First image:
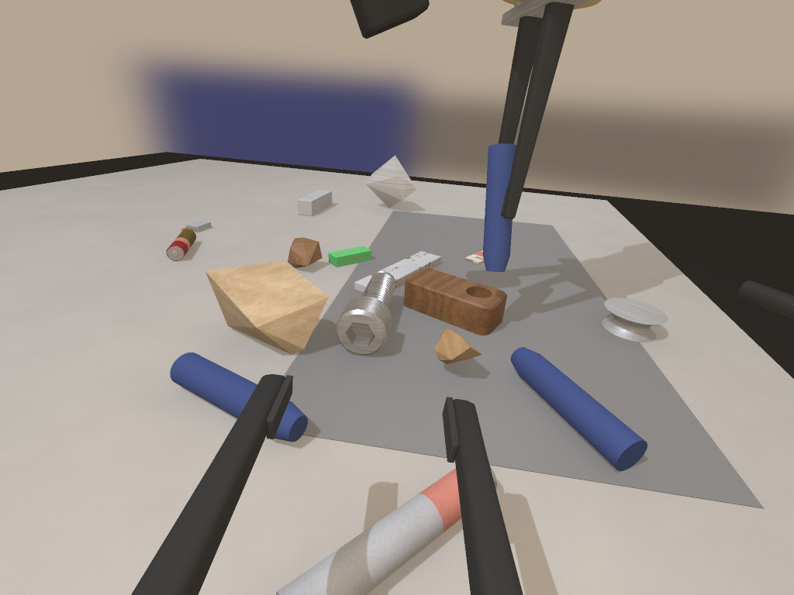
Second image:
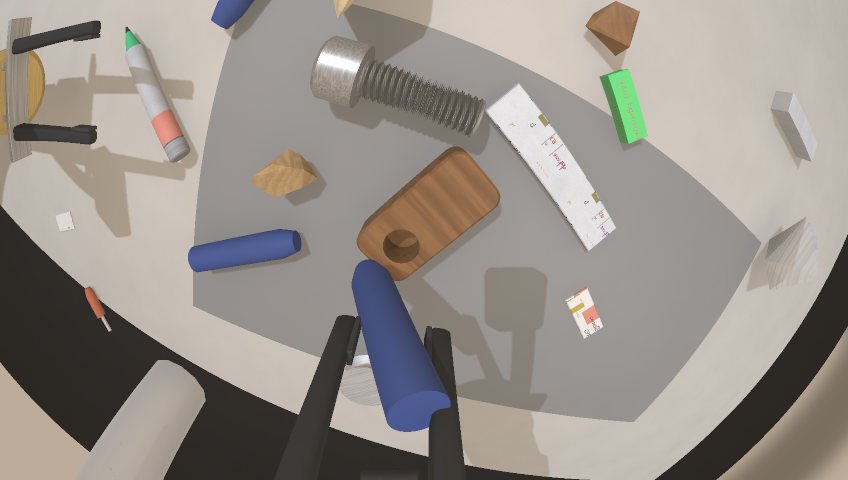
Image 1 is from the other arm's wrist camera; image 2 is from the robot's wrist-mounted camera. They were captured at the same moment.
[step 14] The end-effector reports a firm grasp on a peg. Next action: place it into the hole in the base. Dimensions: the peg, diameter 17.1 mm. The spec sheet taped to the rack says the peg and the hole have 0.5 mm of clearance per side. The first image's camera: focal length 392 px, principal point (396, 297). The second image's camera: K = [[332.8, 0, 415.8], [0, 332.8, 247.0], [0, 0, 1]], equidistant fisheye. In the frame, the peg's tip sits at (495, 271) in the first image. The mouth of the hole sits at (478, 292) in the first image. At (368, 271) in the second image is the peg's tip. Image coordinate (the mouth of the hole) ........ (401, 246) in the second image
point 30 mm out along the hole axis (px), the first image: (485, 251)
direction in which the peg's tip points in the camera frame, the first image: [-0.02, 0.99, 0.16]
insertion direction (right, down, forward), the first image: [-0.05, 0.89, 0.45]
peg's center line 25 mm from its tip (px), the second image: (378, 303)
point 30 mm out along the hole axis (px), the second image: (396, 276)
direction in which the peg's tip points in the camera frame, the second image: [-0.28, -0.41, 0.87]
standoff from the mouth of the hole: 21.6 mm
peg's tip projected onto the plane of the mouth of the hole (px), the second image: (374, 251)
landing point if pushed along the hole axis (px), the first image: (490, 300)
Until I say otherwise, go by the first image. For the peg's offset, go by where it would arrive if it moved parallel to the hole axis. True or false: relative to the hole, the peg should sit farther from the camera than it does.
True
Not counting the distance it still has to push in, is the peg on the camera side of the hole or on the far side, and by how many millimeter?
On the camera side, 10.7 mm.
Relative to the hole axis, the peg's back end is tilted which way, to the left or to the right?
left
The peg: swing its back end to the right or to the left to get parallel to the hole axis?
right
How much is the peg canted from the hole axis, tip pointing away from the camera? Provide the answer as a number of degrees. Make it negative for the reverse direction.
-16
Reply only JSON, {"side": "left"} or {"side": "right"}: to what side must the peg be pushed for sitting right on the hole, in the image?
{"side": "left"}
